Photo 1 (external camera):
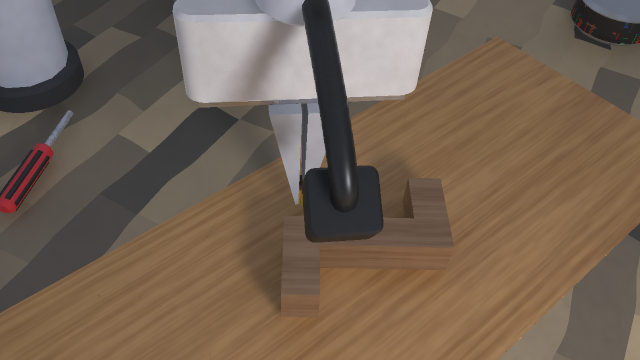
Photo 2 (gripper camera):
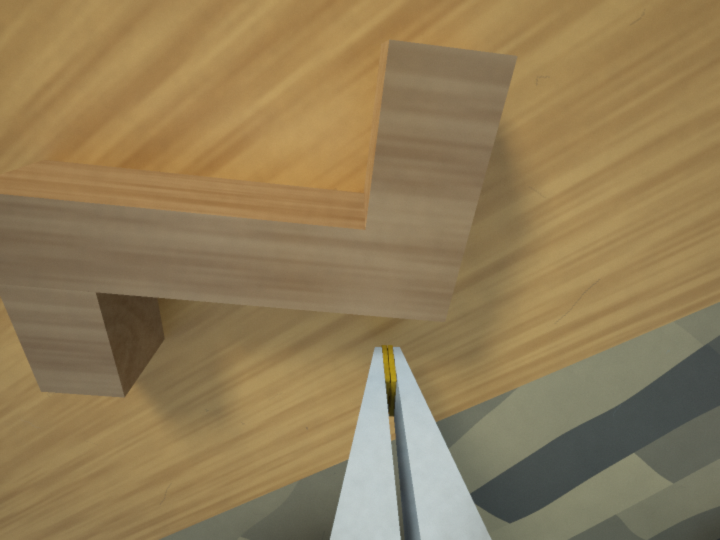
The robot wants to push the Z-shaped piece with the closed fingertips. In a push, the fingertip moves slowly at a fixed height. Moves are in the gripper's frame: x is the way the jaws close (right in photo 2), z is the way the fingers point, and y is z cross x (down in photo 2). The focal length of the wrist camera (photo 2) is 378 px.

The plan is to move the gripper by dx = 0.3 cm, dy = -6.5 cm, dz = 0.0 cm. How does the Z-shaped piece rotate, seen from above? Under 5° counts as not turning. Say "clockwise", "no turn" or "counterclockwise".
counterclockwise
